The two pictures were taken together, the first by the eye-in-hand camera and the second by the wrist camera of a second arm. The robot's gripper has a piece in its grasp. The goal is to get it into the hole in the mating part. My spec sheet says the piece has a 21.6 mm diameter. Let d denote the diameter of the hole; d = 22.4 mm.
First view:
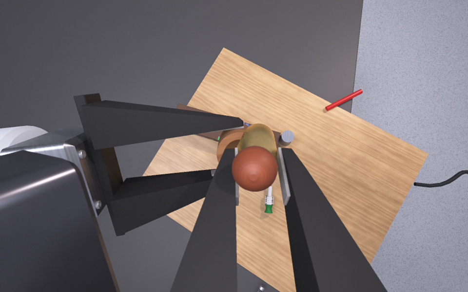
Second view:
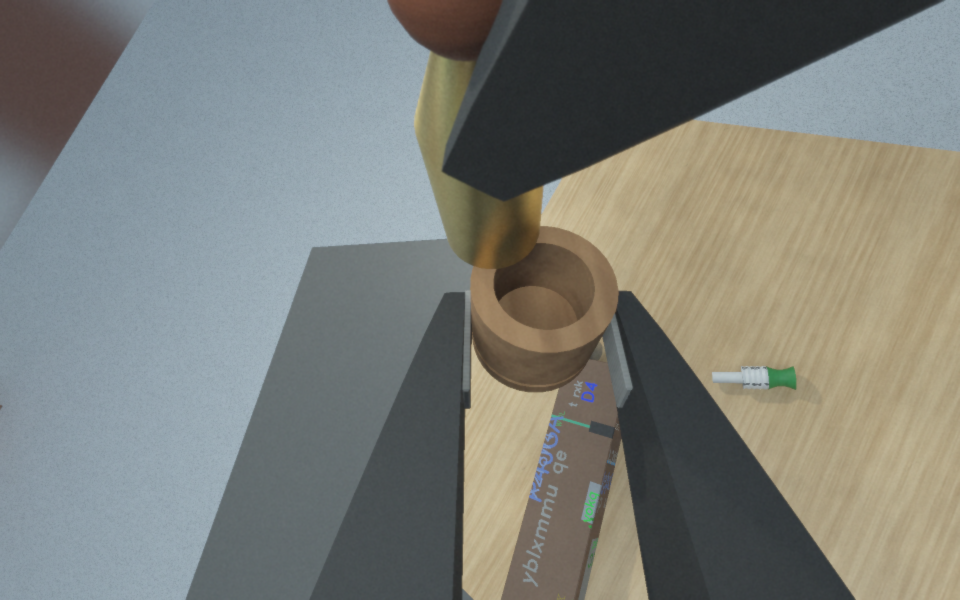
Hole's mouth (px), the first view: (239, 154)
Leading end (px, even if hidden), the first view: (258, 139)
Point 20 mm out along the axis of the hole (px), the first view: (240, 166)
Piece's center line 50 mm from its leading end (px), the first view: (255, 163)
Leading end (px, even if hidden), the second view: (492, 227)
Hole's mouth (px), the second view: (544, 284)
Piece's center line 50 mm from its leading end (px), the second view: (471, 21)
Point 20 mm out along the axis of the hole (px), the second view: (557, 226)
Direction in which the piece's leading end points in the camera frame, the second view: [0.07, 0.37, 0.93]
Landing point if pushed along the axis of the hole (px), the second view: (492, 235)
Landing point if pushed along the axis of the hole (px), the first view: (257, 137)

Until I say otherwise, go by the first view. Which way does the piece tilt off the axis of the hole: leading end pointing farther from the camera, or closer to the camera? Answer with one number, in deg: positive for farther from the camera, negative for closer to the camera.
6

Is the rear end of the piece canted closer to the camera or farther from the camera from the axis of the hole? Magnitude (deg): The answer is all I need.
Closer, 6 deg

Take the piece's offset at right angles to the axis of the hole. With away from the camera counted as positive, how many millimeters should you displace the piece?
9.2 mm

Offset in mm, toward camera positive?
9.2 mm

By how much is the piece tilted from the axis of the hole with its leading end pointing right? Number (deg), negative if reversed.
7

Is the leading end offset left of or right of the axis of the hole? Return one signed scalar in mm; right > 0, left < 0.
14.8

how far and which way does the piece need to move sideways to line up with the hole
14.8 mm left

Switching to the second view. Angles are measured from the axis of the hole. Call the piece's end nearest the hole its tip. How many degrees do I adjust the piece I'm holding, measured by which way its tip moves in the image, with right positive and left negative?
-3°

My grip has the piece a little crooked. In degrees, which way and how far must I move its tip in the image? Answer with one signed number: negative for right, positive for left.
3°

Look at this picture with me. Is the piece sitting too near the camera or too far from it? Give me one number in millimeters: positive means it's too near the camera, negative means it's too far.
-11.6 mm

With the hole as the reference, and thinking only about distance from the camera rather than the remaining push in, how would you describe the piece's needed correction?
Closer to the camera
